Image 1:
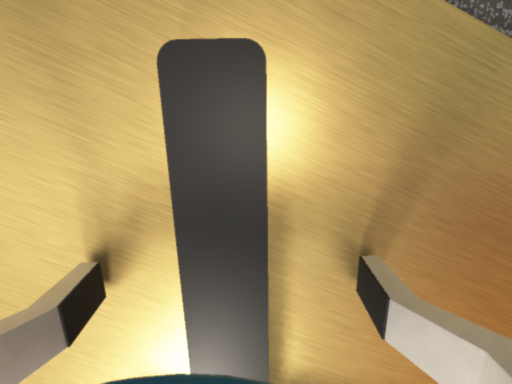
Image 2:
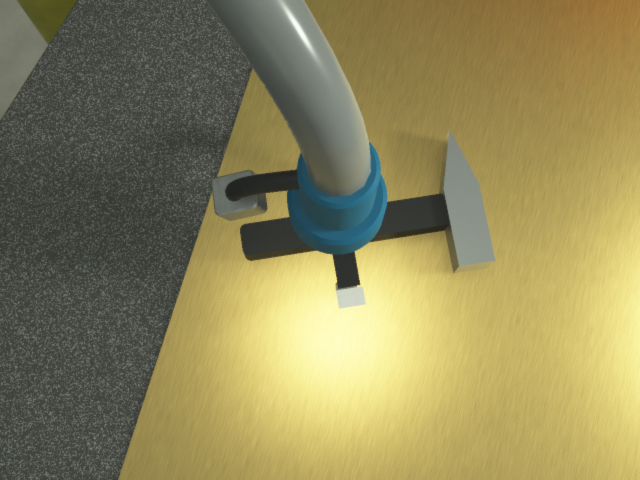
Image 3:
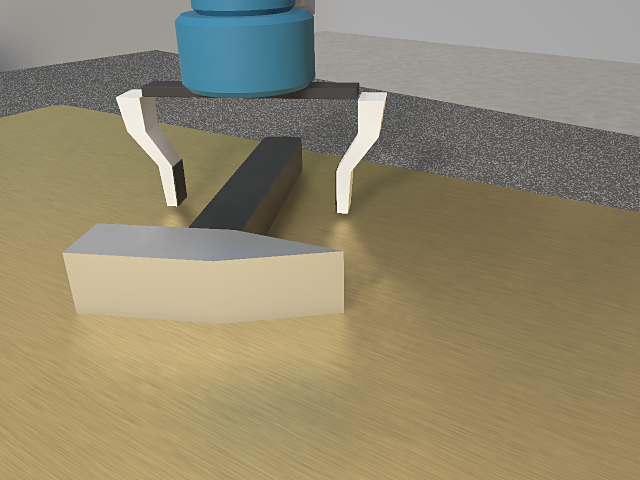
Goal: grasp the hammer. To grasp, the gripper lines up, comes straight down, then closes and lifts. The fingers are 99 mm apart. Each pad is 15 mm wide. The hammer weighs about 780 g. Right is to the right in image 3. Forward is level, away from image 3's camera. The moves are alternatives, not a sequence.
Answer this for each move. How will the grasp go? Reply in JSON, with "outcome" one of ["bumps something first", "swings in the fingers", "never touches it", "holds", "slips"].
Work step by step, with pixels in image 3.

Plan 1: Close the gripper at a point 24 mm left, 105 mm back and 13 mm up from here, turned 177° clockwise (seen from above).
Open fingertips: [82, 265] and [291, 271]
Their height above the table: 16 mm
Way in: a finger hits the hammer at [287, 249].
Answer: {"outcome": "bumps something first"}

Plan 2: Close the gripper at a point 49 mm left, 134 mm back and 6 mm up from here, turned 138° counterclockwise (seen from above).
Open fingertips: [74, 272] and [165, 371]
Their height above the table: 9 mm
Way in: clear.
The fingers overlap it by 22 mm from their tips.
They meet a corner or a slope.
That's too steep for friction to hold.
Answer: {"outcome": "slips"}
